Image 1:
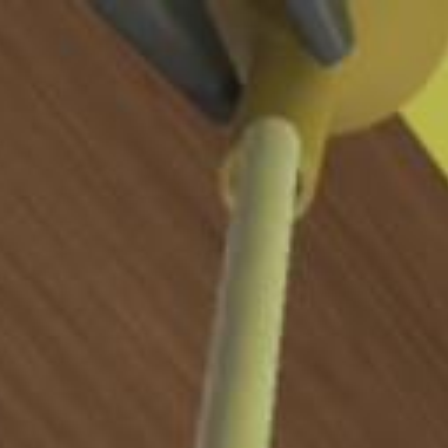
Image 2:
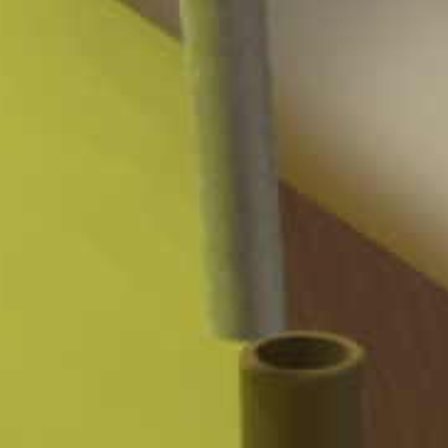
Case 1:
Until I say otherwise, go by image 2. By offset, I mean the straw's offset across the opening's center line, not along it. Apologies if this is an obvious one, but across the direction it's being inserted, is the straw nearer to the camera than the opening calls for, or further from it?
nearer
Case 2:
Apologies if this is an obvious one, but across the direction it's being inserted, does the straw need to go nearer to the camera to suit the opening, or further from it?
further
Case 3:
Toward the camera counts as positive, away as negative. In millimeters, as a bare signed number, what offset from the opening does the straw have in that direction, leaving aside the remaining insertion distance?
5.7
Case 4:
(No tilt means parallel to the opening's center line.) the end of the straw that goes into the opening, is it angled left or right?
right
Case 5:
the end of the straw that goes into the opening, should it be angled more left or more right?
left
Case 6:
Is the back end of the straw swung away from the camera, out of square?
Yes
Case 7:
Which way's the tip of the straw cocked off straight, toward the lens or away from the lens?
Toward
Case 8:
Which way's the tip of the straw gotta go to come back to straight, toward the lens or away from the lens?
Away
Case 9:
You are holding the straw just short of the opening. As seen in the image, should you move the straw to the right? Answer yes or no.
Yes
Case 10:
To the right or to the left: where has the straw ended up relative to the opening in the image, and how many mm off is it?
To the left, 5.3 mm
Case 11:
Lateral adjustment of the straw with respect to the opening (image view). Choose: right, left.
Right
